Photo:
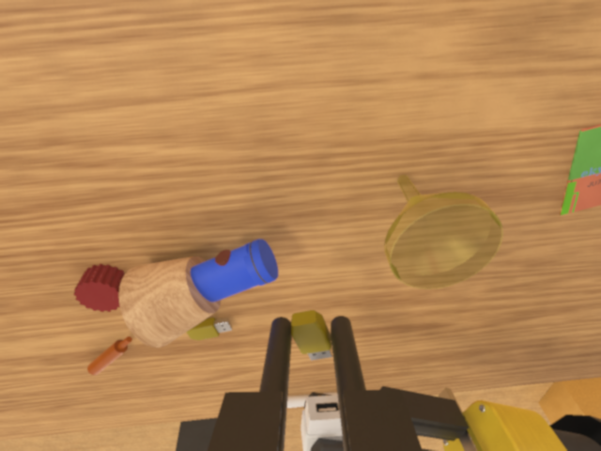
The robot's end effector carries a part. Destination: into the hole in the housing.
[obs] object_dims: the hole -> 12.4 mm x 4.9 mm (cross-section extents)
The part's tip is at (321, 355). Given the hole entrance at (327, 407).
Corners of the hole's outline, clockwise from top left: (315, 403), (337, 402), (338, 410), (316, 412)

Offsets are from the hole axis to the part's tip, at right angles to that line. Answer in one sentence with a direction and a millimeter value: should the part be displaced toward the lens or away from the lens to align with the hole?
It should be displaced 10 mm toward the lens.

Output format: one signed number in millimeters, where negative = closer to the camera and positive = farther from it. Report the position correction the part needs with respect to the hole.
-10
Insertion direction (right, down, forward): [-0.06, 0.85, 0.52]

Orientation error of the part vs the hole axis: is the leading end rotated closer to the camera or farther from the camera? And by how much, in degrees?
Farther, 14°

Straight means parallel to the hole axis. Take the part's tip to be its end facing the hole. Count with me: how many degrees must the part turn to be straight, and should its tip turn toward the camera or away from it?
14 degrees, toward the camera.
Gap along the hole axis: 30 mm
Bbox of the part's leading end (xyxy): [310, 349, 332, 360]

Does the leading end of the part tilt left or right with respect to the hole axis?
Right

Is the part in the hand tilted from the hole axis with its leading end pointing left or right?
Right
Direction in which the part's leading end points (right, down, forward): [0.27, 0.72, 0.64]

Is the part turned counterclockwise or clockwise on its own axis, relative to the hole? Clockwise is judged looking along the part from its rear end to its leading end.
Clockwise

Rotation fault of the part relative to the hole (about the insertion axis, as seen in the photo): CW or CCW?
CW
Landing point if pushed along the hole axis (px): (317, 388)

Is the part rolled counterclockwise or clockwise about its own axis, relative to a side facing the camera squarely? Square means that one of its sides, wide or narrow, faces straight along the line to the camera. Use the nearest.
Clockwise
